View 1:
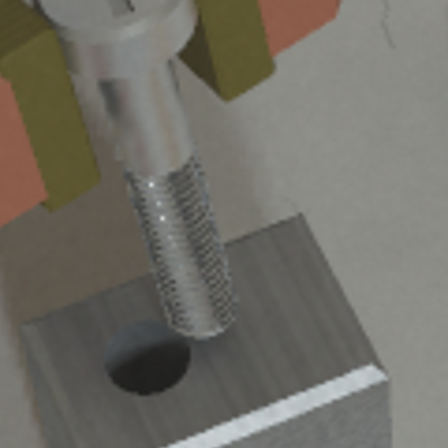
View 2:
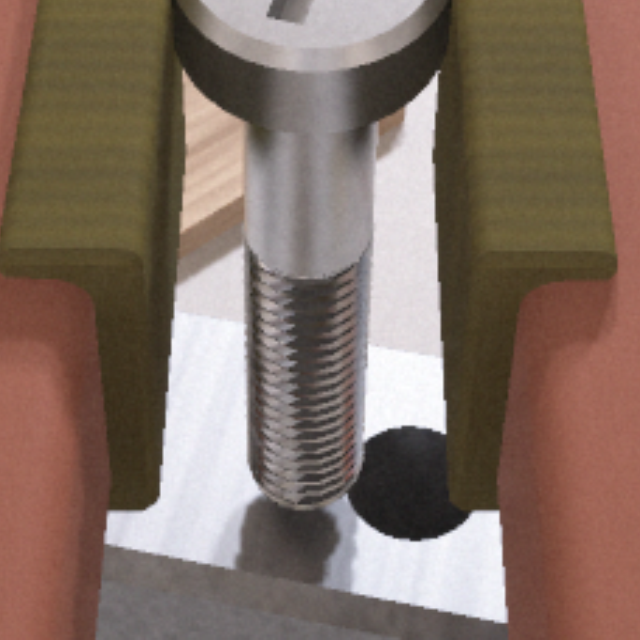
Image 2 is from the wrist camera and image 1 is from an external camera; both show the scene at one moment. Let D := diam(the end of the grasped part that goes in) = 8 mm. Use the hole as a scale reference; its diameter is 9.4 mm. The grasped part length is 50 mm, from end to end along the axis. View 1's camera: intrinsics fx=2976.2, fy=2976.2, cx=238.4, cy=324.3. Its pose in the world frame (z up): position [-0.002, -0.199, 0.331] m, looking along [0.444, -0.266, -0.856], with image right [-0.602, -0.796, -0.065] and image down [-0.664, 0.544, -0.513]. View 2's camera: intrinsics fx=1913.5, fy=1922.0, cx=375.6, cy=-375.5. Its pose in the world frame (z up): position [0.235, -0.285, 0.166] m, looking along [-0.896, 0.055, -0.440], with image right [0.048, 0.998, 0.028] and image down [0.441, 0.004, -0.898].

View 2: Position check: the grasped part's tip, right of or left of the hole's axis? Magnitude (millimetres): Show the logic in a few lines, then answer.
Tip at (305, 457), hole at (412, 481)
Gap along the axis ≈ 2.1 mm
Pushed straight in, it lands at (304, 479)
Its miss has a component of 107.9 px left
Scale that way ≈ 14.52 px/mm
Offset = 107.9 / 14.52 = 7.4 mm
Answer: Left, 7.4 mm
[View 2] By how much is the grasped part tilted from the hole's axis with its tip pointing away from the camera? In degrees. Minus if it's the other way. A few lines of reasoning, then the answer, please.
Tip at (305, 457)
30 mm back along its center line: (309, 181)
If it were straight, that would be at (310, 111)
The difference has a component of 63.8 px towards the camera
At about 11.43 px/mm, that's 63.8 / 11.43 = 5.6 mm
Its top leans asin(5.6 / 30) = 11° that way, so its tip points away from the camera
Answer: 11
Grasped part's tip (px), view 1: (202, 311)
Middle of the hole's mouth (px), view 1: (147, 357)
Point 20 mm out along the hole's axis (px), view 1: (129, 258)
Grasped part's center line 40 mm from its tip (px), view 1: (128, 51)
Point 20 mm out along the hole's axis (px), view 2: (423, 262)
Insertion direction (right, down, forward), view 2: [-0.03, 0.90, 0.44]
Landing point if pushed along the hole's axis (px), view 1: (204, 321)
